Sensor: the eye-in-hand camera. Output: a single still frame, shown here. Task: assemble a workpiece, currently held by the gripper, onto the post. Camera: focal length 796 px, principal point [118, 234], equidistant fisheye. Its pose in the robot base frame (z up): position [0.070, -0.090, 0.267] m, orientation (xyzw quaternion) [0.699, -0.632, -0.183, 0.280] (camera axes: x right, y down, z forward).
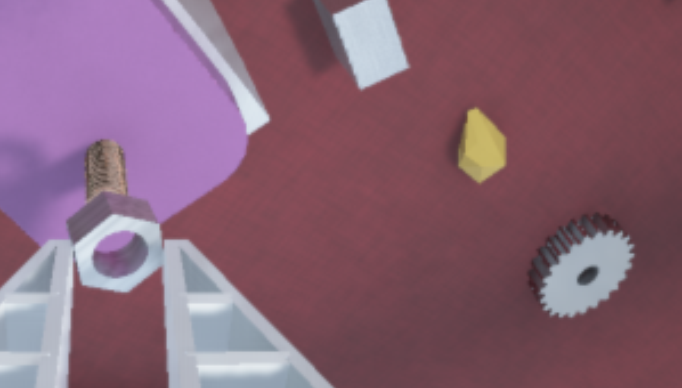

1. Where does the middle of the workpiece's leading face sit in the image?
[109, 229]

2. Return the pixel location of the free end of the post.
[107, 207]

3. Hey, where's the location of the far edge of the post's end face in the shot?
[108, 225]

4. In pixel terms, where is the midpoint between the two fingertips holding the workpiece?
[118, 254]

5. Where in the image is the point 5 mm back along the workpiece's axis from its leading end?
[117, 247]

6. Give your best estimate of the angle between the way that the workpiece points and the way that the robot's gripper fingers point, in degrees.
13

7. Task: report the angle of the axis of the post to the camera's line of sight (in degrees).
33

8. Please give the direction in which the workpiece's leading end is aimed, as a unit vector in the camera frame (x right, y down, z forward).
[-0.23, -0.56, 0.80]

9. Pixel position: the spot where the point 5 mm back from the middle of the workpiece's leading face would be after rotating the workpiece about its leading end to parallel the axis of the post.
[110, 248]

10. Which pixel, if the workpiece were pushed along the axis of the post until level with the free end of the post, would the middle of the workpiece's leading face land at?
[106, 169]

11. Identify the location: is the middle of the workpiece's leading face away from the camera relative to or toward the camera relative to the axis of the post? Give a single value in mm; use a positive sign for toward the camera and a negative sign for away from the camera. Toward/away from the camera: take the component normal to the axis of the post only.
+7.8

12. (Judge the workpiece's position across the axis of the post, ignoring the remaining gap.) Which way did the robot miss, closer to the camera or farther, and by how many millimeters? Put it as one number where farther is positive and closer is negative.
-7.8 mm

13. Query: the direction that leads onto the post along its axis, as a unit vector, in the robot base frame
[-0.06, -0.07, -1.00]

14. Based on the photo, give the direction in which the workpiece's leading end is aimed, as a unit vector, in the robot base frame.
[-0.08, 0.13, -0.99]

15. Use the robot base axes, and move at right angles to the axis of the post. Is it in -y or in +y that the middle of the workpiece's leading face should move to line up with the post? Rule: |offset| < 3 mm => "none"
none

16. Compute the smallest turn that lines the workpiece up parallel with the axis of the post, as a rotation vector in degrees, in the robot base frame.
[-11, -1, 1]

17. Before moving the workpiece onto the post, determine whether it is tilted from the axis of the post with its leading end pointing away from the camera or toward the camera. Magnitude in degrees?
1 deg toward

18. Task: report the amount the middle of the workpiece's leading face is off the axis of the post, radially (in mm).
7.8
